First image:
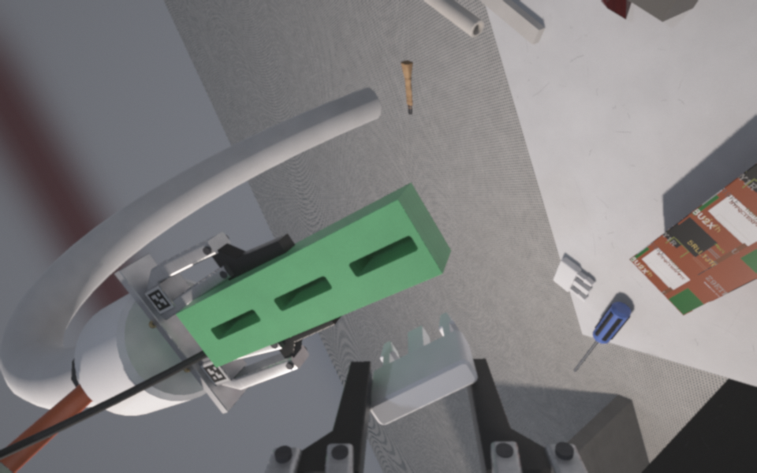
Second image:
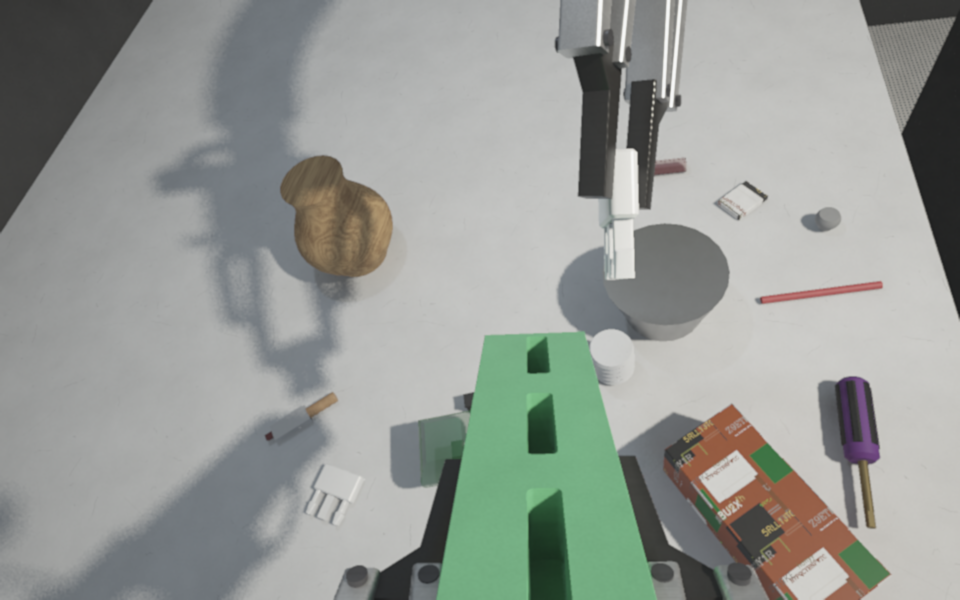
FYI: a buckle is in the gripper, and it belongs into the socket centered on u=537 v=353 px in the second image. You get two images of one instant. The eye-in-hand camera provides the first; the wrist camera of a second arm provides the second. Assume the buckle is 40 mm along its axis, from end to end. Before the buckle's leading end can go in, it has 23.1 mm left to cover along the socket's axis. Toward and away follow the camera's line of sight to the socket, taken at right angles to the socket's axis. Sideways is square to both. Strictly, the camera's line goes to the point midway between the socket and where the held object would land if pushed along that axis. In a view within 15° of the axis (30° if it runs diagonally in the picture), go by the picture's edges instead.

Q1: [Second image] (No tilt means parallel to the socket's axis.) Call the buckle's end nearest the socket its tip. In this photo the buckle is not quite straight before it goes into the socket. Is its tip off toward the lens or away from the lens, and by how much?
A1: Toward the lens, 16°

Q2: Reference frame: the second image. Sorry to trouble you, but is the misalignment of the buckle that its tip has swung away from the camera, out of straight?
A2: No

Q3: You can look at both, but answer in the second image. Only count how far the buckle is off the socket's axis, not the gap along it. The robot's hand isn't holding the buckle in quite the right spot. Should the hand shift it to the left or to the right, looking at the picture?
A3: It should shift it to the left.

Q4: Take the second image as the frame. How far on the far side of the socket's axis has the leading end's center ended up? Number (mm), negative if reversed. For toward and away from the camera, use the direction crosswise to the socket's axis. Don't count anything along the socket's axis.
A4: 9.8

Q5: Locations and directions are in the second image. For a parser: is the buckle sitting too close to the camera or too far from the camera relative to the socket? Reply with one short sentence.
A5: It is too far from the camera.

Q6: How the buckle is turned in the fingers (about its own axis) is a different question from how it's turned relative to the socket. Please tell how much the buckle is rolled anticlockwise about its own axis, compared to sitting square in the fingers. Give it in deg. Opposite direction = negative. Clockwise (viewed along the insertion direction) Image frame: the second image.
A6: 27
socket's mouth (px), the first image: (382, 257)
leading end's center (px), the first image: (418, 334)
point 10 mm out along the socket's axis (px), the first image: (375, 267)
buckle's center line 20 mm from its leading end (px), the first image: (420, 361)
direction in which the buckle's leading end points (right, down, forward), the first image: [0.03, -0.28, 0.96]
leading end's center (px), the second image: (618, 278)
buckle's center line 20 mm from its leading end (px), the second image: (617, 219)
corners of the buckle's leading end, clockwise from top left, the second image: (604, 279), (614, 278), (634, 277), (622, 279)
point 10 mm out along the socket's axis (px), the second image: (536, 325)
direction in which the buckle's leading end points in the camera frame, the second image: [0.03, 1.00, 0.01]
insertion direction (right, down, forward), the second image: [0.06, 0.96, 0.29]
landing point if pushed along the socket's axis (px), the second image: (618, 342)
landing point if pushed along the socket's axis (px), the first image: (429, 303)
